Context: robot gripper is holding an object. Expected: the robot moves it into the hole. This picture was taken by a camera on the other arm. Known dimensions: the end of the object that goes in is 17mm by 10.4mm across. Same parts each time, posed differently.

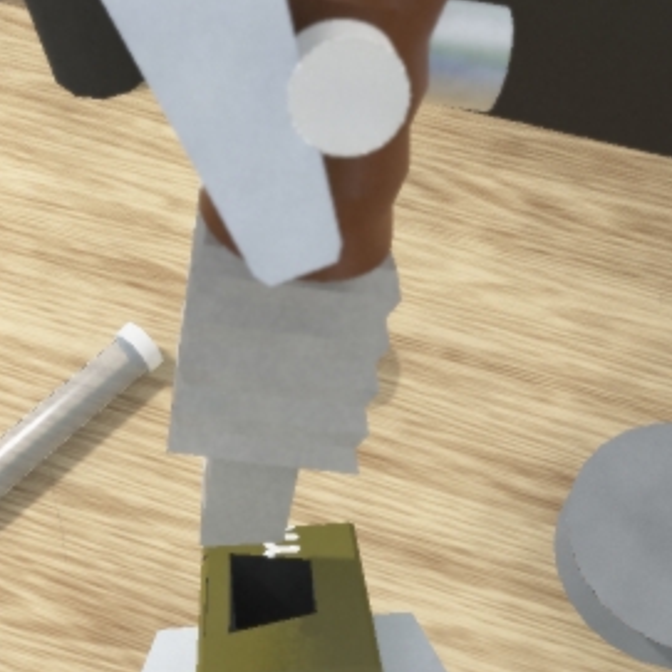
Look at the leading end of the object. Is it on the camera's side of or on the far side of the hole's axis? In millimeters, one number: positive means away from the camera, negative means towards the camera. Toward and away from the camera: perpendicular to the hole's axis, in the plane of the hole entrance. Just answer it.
+0.4
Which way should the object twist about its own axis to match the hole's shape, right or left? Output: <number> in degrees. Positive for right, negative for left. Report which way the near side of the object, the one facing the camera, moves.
0
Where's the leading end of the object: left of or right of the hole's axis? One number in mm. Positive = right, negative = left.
-3.0
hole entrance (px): (271, 588)

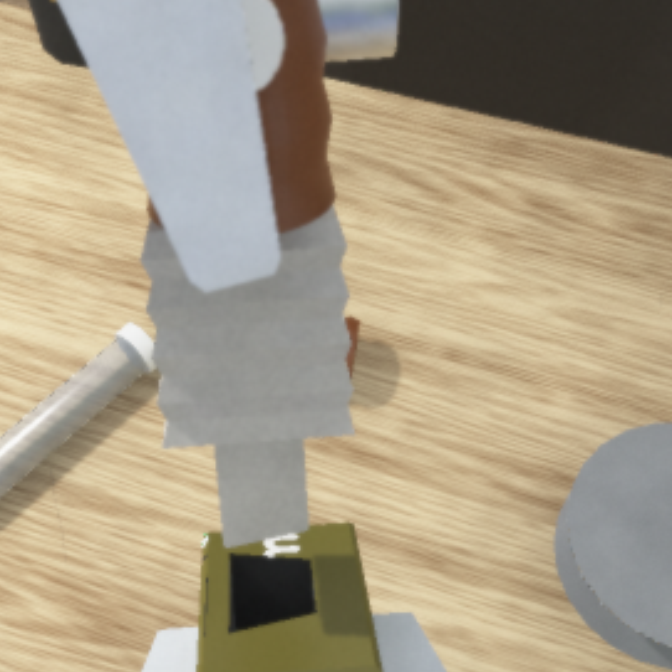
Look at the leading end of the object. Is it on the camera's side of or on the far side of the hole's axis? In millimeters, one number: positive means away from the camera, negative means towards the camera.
0.0
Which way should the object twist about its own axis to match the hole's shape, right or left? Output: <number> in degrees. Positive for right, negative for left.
0
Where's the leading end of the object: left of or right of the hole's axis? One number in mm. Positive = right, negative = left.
0.0
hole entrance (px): (271, 588)

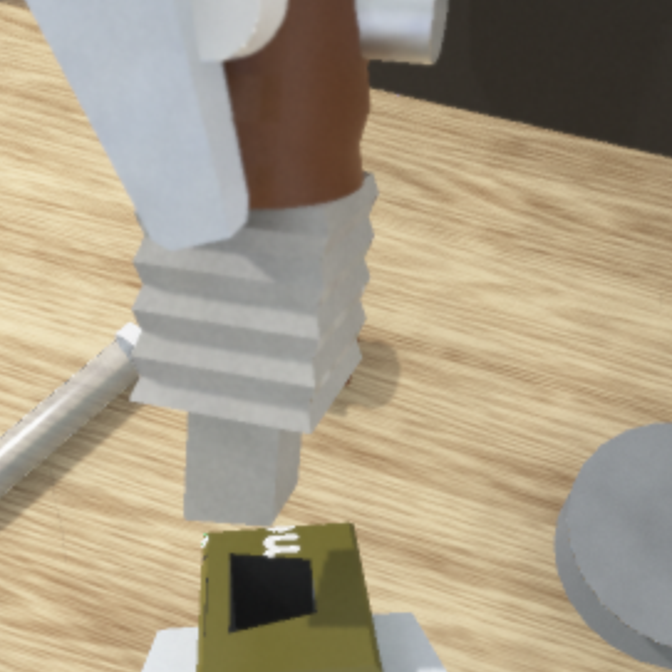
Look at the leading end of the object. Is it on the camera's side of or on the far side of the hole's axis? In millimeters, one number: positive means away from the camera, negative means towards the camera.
+0.1
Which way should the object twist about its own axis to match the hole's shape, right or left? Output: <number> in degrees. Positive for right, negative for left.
+19
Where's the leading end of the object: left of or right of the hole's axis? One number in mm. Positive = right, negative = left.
-2.4
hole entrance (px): (271, 588)

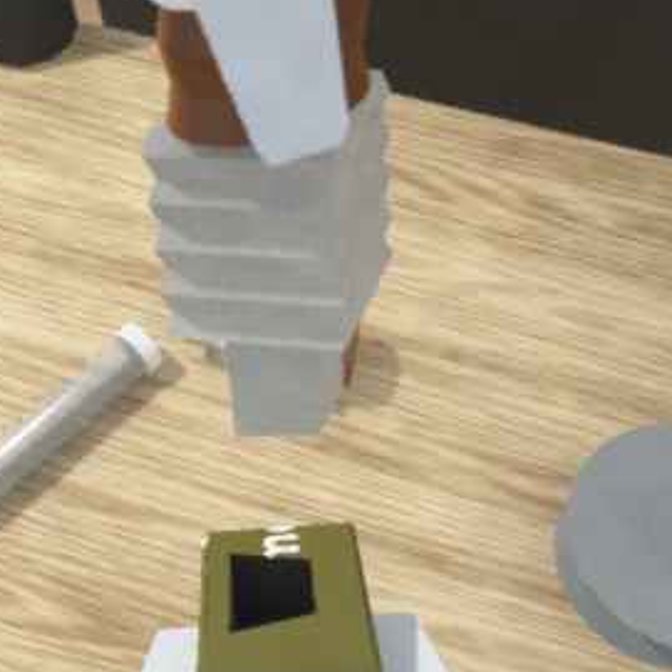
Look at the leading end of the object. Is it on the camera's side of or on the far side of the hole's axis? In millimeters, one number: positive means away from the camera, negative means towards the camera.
+7.5
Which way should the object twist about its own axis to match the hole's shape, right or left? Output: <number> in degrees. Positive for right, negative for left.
+19
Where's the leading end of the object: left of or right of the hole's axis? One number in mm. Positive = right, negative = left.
+4.6
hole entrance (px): (271, 588)

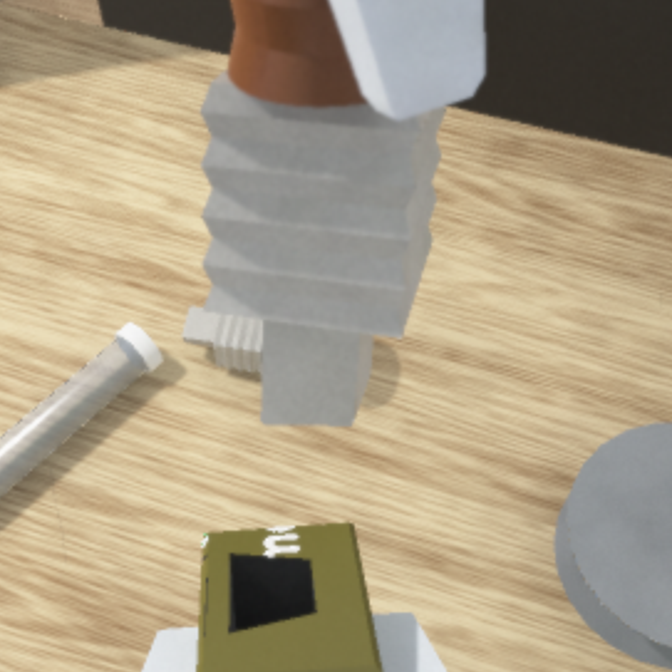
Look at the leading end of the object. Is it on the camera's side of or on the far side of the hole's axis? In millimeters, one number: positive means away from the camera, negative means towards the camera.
+0.4
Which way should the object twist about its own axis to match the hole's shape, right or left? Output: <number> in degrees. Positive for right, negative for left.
+16
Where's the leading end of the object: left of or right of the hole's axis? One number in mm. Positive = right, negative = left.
+7.7
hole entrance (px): (271, 588)

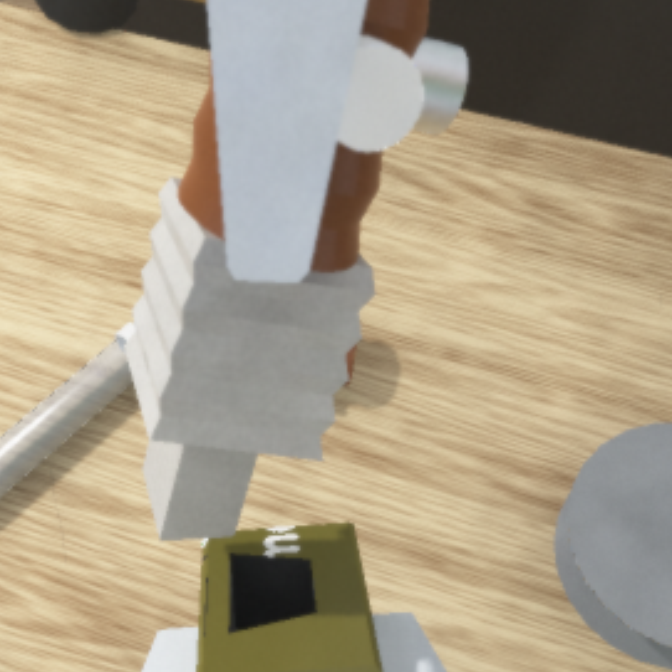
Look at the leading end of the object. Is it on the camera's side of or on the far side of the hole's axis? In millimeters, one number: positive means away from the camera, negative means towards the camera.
+6.1
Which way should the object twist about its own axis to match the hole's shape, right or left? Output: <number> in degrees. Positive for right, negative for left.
-12
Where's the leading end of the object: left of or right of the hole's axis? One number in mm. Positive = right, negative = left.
-10.0
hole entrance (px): (271, 588)

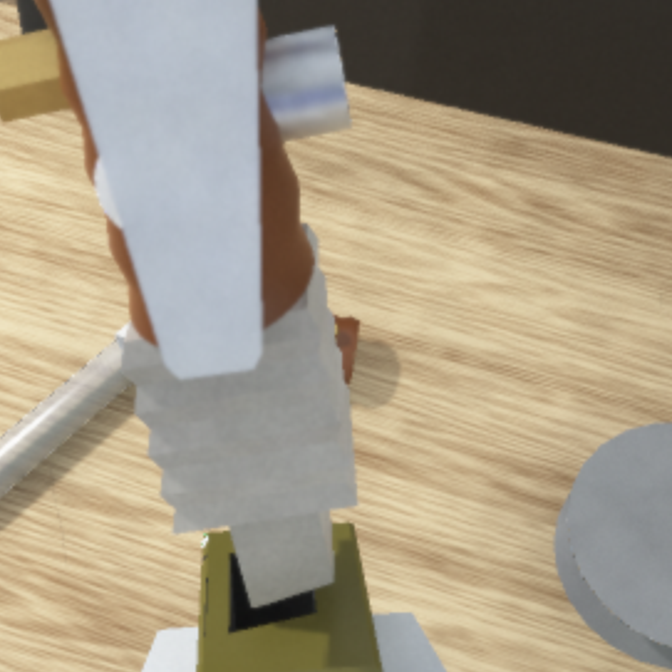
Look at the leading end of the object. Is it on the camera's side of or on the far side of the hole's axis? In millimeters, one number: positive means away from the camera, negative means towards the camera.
+0.2
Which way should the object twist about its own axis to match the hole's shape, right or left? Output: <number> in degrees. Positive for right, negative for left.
+4
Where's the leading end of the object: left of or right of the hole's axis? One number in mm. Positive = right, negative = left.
+3.2
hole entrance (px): (271, 588)
